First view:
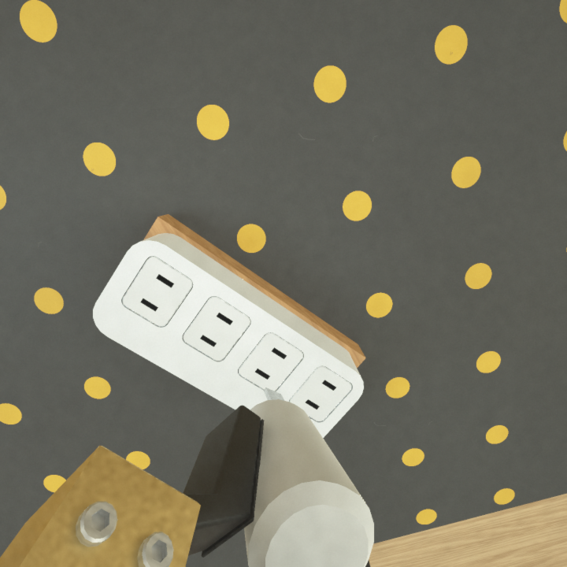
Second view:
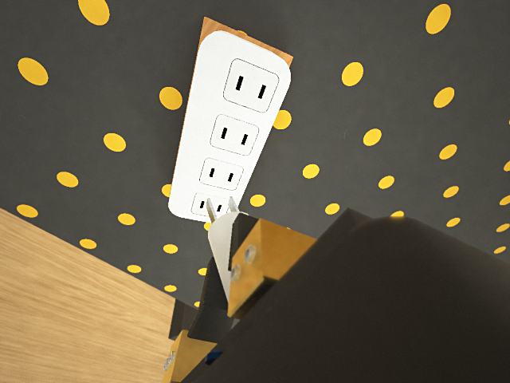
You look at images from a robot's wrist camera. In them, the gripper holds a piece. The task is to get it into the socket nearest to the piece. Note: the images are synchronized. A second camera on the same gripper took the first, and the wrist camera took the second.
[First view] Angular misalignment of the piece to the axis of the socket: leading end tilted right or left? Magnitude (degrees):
left, 10°

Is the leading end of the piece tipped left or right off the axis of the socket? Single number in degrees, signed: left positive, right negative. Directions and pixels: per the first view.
10

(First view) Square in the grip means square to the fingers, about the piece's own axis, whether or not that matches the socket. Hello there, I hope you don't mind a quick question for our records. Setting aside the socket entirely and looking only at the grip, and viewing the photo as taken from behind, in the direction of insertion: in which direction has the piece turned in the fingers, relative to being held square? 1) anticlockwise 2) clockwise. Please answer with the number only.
1

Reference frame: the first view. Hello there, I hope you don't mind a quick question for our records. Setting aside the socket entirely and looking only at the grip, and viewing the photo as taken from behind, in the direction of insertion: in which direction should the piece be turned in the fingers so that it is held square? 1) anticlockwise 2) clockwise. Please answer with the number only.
2

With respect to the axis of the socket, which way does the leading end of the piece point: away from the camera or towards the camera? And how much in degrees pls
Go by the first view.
away, 15°

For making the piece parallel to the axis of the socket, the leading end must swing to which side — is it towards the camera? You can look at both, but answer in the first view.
yes

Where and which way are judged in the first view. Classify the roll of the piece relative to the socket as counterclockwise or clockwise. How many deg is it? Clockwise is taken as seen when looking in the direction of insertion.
counterclockwise, 7°

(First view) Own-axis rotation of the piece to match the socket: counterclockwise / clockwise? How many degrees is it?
clockwise, 7°
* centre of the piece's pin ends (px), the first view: x=264, y=408
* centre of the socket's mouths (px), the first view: x=270, y=363
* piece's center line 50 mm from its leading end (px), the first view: x=302, y=513
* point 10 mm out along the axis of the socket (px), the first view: x=270, y=376
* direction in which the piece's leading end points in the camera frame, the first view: [-0.21, -0.03, 0.98]
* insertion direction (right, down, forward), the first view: [-0.04, -0.29, 0.96]
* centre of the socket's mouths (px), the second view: x=221, y=175
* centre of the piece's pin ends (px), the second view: x=218, y=201
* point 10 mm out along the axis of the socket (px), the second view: x=221, y=183
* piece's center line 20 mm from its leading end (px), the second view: x=230, y=227
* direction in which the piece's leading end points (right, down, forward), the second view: [-0.38, -0.64, 0.67]
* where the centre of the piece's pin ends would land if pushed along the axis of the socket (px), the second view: x=220, y=172
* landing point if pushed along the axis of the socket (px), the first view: x=265, y=363
